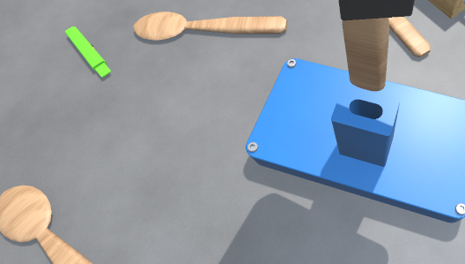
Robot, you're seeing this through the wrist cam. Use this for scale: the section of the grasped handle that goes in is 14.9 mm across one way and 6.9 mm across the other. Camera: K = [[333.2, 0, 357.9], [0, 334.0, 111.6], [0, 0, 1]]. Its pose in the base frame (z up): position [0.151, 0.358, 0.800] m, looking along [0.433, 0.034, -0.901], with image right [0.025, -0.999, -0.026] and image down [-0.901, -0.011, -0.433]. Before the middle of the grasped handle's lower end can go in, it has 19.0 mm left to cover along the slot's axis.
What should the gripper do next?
Tilt the grasped handle's upper end 3° farther from the camera, pivoting on its lower end. Shift the grasped handle 1 mm left and 2 mm closer to the camera. Then slide it straight in.
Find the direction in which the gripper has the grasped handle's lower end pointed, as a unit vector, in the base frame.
[0.06, -0.01, -1.00]
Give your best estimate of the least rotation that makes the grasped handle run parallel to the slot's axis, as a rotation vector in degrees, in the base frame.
[1, 3, 0]
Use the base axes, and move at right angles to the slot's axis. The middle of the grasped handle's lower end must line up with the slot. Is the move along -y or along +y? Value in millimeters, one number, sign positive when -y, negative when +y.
-1
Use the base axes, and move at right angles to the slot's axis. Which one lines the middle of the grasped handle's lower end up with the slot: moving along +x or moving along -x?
-x
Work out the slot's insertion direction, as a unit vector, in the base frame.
[0.00, 0.00, -1.00]
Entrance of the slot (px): (365, 109)
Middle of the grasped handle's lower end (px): (367, 85)
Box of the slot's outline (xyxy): [349, 99, 382, 119]
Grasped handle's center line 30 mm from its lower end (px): (366, 44)
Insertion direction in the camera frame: [0.03, 0.43, 0.90]
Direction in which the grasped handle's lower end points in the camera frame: [0.04, 0.38, 0.92]
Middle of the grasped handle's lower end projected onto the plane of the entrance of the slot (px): (367, 106)
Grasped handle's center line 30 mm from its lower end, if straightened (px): (367, 40)
